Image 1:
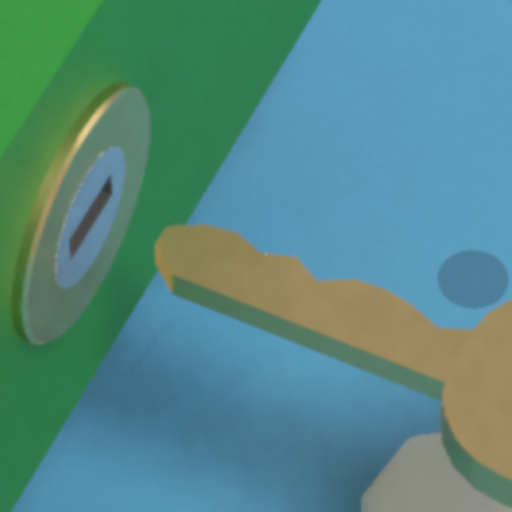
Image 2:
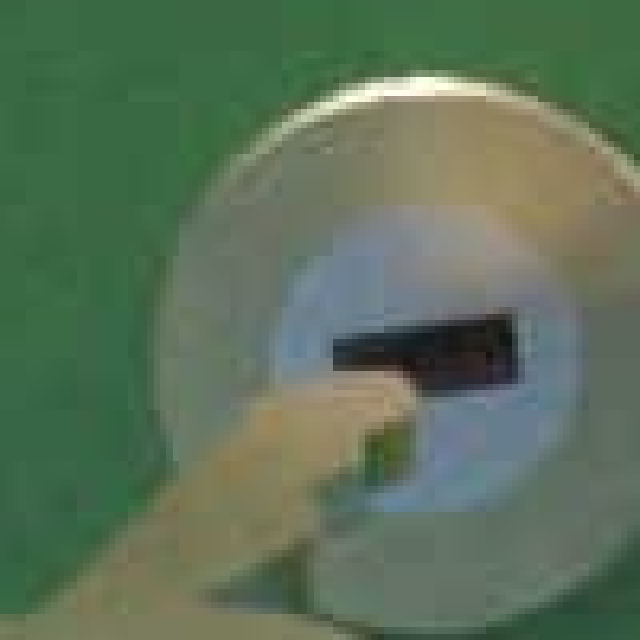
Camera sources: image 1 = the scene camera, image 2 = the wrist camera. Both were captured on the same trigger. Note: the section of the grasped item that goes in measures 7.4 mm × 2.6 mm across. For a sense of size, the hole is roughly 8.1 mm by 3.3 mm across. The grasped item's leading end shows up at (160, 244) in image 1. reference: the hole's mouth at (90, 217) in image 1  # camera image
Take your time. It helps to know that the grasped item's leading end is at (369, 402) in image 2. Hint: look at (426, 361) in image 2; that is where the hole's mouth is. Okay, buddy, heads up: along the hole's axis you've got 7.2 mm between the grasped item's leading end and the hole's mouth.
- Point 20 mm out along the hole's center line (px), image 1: (291, 296)
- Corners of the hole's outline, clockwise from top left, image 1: (110, 173), (111, 194), (70, 261), (68, 240)
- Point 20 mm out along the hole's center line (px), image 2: (284, 518)
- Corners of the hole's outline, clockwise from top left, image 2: (329, 338), (513, 310), (524, 383), (339, 412)
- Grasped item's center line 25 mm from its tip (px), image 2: (170, 618)
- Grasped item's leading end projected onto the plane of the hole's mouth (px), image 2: (418, 349)
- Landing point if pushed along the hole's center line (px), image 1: (88, 215)
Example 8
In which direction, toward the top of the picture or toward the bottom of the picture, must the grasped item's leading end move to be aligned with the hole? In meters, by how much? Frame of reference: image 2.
Down, 0.001 m
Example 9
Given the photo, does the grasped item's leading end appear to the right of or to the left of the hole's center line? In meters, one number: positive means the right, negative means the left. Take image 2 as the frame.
0.000
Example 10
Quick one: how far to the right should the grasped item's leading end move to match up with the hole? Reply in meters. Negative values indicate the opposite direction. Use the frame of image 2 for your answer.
0.000
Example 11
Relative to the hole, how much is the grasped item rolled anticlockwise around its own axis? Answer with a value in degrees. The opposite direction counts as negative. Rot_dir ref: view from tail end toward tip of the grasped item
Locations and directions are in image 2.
-7
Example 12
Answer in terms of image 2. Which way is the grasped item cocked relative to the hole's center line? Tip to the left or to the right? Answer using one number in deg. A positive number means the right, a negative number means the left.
0
